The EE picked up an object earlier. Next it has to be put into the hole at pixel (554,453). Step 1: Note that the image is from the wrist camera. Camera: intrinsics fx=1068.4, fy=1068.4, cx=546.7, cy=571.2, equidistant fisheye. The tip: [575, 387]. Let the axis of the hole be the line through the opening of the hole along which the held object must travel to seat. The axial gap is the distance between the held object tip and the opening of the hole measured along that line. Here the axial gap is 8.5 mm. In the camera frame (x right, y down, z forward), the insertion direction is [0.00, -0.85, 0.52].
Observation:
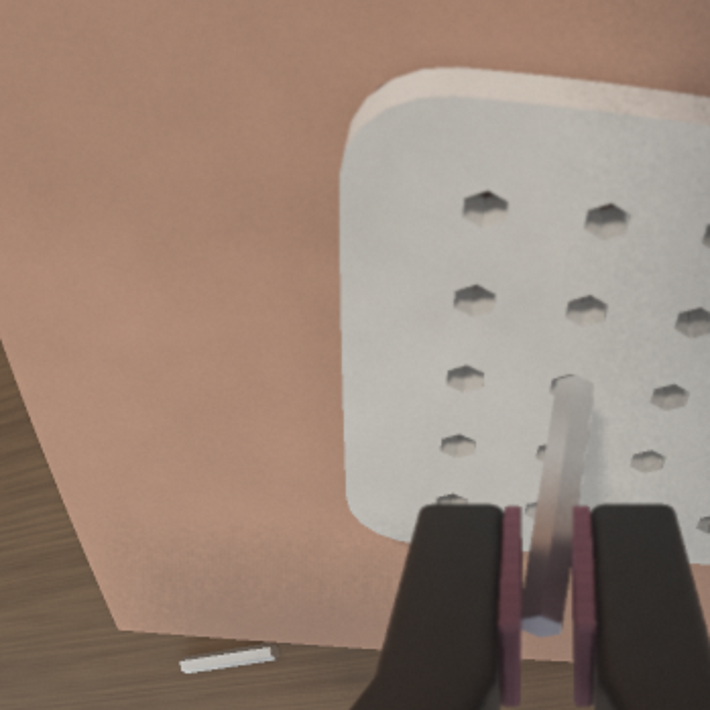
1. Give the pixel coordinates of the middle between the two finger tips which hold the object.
[547, 544]
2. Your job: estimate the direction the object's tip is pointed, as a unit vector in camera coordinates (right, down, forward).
[0.12, -0.84, 0.53]
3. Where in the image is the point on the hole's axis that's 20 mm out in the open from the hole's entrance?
[554, 566]
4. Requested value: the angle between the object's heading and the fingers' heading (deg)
19 degrees
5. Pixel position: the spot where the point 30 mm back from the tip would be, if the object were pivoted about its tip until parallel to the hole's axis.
[579, 589]
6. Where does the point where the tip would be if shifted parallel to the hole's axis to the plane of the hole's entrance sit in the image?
[574, 339]
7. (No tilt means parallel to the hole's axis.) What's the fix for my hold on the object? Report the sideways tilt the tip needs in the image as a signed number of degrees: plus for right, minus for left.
-7°
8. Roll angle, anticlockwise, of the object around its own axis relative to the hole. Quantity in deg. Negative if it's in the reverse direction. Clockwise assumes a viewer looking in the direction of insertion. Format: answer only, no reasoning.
8
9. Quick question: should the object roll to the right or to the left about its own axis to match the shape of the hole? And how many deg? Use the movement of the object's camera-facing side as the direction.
right, 8 degrees
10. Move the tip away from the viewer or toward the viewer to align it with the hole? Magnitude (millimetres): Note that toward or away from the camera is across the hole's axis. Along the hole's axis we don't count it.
away, 25.0 mm
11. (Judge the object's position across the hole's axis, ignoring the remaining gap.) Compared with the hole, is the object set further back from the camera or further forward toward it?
Further forward
